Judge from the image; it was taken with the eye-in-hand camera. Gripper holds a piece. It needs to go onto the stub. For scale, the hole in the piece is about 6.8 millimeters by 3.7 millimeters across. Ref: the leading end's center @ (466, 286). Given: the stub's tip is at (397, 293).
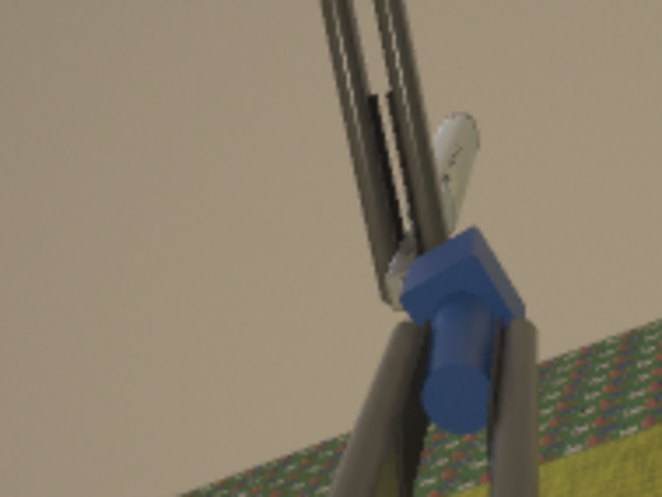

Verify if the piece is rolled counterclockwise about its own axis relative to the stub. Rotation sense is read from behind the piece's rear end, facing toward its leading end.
Yes
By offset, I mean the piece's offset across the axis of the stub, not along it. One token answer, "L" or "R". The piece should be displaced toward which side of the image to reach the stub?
L
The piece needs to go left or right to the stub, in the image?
Left
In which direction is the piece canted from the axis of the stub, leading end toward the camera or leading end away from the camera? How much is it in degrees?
Away, 1°
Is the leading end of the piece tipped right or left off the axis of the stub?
Left
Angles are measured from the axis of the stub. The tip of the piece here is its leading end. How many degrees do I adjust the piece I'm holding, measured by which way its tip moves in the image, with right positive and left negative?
2°
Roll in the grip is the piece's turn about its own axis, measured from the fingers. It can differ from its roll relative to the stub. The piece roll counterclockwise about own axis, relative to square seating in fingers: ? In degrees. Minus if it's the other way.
28
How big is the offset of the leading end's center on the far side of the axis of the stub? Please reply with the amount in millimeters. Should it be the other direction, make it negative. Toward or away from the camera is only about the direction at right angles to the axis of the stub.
-4.7
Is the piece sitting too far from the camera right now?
No
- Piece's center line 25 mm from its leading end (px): (463, 333)
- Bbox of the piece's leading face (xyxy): [405, 223, 527, 346]
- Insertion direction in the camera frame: [-0.02, -0.38, 0.93]
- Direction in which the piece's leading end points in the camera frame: [-0.05, -0.37, 0.93]
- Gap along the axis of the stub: 1.0 mm
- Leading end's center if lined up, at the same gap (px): (397, 295)
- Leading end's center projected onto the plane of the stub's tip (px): (467, 284)
